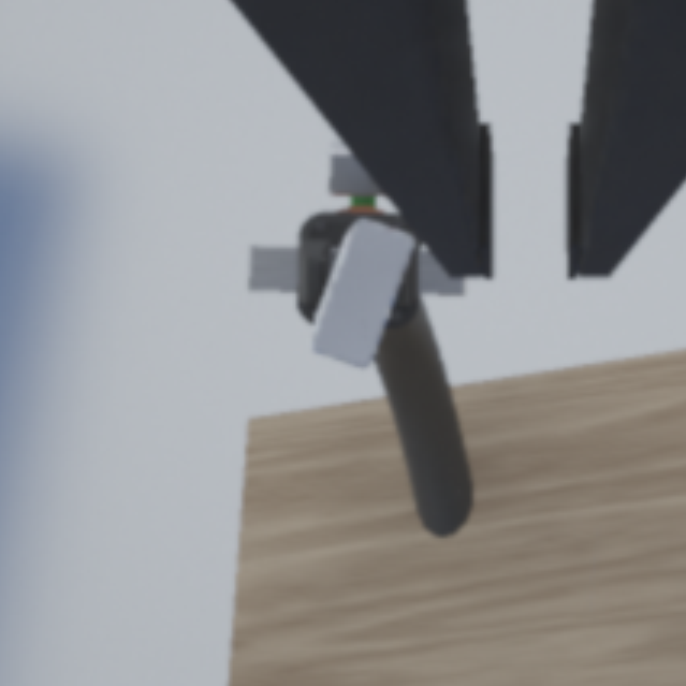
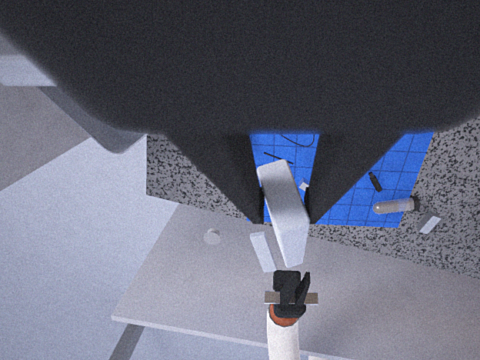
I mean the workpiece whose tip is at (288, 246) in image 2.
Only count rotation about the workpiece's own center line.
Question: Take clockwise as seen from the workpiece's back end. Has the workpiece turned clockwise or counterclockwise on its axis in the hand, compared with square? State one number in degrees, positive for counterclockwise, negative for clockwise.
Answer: +18
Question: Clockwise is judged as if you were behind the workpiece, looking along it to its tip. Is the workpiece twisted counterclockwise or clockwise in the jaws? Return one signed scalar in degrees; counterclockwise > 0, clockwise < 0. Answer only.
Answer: +18
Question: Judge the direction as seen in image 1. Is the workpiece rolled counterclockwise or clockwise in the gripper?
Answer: Clockwise
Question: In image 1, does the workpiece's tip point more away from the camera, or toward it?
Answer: Toward
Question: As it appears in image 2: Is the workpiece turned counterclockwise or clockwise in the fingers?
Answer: Counterclockwise
